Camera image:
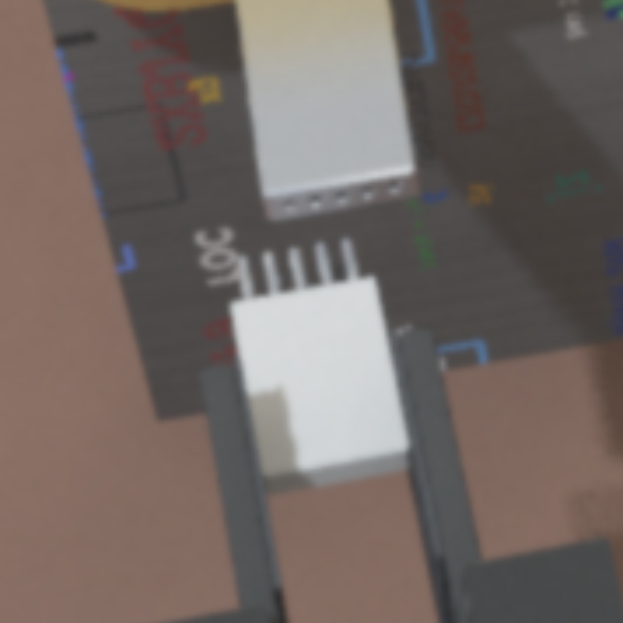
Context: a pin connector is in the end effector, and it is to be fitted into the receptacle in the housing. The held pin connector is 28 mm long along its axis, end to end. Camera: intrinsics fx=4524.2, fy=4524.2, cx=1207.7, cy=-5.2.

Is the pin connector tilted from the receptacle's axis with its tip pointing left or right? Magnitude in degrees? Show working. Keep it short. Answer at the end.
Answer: Tip at (294, 251)
20 mm back along its center line: (325, 409)
If it were straight, that would be at (317, 415)
The difference has a component of 8.9 px right
At about 10.71 px/mm, that's 8.9 / 10.71 = 0.8 mm
Its back end leans asin(0.8 / 20) = 2° that way, so its tip points left
Answer: Left, 2 deg
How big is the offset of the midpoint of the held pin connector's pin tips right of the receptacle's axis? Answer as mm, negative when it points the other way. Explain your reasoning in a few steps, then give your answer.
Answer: Tip at (294, 251), receptacle at (341, 196)
Gap along the axis ≈ 2.0 mm
Pushed straight in, it lands at (292, 235)
Its miss has a component of 54.4 px left
Scale that way ≈ 10.4 px/mm
Offset = 54.4 / 10.4 = 5.2 mm
Answer: -5.2
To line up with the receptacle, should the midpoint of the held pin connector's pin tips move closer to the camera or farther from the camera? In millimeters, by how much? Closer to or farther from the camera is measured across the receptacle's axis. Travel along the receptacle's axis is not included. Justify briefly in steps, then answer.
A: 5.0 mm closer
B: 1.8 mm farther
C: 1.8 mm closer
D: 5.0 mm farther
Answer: Tip at (294, 251), receptacle at (341, 196)
Gap along the axis ≈ 2.0 mm
Pushed straight in, it lands at (292, 235)
Its miss has a component of 31.6 px farther from the camera
Scale that way ≈ 6.3 px/mm
Offset = 31.6 / 6.3 = 5.0 mm
Answer: A
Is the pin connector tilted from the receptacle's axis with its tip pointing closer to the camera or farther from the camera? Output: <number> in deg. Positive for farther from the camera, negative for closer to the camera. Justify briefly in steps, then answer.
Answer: If it were straight, the pin connector would be seen about 52° from end-on
It's seen about 50° from end-on
Its back end leans 52 - 50 = 2° closer to the camera, so its tip points farther from the camera
Answer: 2
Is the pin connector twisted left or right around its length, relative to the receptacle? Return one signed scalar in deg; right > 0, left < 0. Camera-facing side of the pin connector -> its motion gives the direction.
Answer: 2
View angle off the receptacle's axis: 52 deg
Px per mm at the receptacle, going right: 10.4
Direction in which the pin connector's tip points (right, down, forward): [-0.27, -0.72, 0.64]
